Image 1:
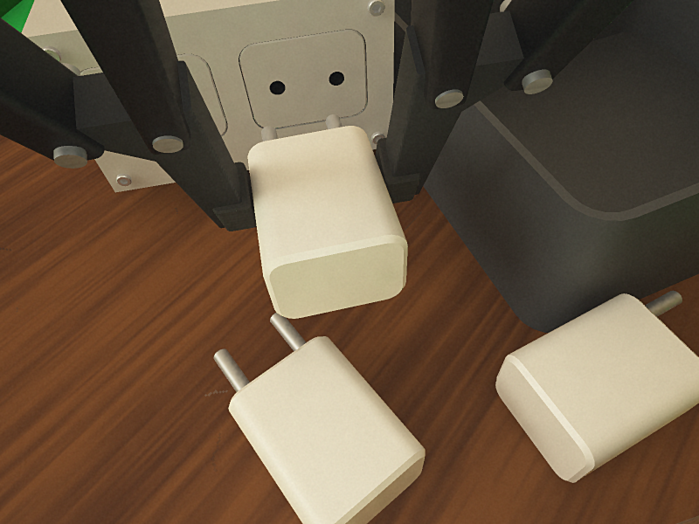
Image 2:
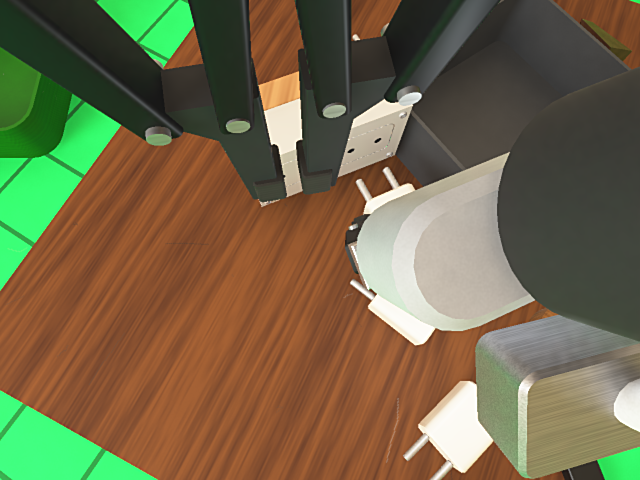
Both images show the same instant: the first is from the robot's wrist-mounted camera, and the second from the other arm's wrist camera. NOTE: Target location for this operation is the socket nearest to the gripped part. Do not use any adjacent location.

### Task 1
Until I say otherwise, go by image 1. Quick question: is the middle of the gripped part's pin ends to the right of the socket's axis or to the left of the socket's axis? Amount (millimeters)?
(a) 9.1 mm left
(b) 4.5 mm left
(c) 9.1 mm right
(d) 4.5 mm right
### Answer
b
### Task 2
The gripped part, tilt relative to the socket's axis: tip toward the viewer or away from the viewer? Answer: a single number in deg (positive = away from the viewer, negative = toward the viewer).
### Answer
1
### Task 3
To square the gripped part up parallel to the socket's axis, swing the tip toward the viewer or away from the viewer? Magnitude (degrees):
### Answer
1 degree toward
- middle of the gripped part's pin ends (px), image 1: (300, 125)
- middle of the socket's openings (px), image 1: (307, 83)
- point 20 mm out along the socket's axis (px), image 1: (315, 122)
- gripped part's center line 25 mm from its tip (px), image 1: (314, 182)
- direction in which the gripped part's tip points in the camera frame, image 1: [-0.21, -0.77, 0.60]
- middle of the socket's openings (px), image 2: (364, 145)
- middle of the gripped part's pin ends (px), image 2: (371, 174)
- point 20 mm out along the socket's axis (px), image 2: (378, 171)
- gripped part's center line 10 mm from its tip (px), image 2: (379, 187)
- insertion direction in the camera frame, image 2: [-0.40, -0.87, 0.28]
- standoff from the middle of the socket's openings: 20.3 mm
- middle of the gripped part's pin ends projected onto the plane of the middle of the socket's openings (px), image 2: (358, 148)
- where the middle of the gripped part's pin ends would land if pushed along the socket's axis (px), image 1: (293, 85)
